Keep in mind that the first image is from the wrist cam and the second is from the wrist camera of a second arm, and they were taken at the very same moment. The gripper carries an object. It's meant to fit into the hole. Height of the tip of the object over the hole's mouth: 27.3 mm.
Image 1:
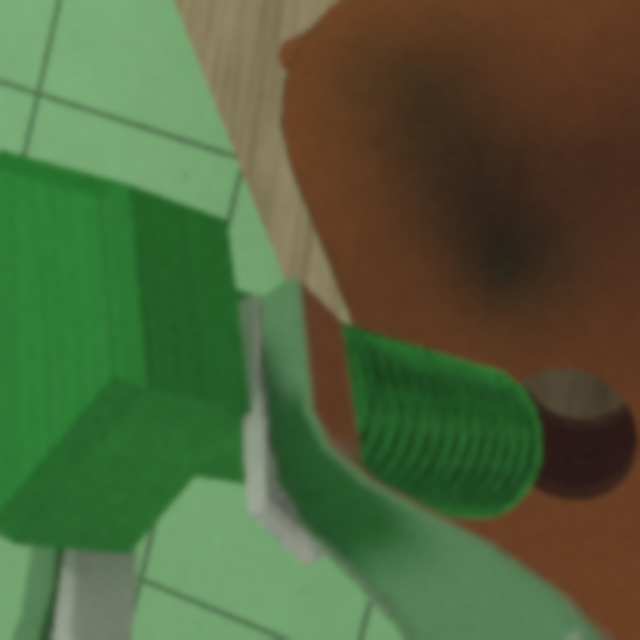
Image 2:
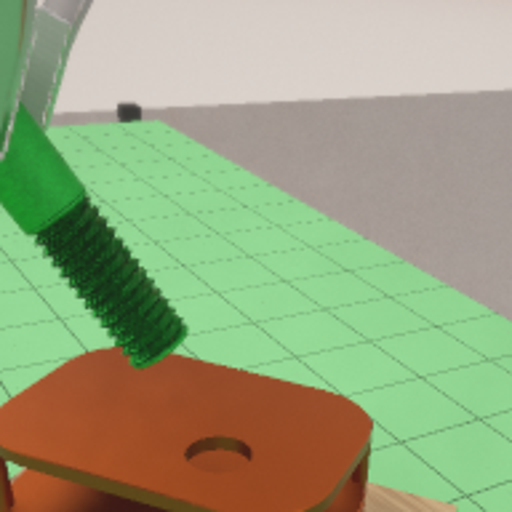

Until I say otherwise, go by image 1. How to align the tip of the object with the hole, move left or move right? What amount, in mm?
9.7 mm right
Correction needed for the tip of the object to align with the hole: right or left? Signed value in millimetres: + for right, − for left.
9.7
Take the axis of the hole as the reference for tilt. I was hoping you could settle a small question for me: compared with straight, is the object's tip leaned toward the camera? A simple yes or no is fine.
No
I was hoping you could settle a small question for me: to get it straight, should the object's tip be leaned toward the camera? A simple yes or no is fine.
Yes
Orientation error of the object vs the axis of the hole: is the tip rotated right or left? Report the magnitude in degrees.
27° right
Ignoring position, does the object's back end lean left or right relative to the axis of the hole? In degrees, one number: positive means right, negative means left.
-27
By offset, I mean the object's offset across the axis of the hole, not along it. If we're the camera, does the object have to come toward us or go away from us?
away from us
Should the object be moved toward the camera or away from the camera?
away from the camera
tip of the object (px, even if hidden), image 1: [477, 442]
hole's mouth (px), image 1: [568, 434]
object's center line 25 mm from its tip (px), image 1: [351, 412]
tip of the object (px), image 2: [161, 348]
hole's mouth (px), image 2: [218, 454]
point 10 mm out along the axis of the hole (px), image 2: [217, 418]
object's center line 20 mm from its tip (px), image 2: [103, 273]
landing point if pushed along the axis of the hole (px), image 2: [168, 450]
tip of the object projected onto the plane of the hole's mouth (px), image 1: [501, 356]
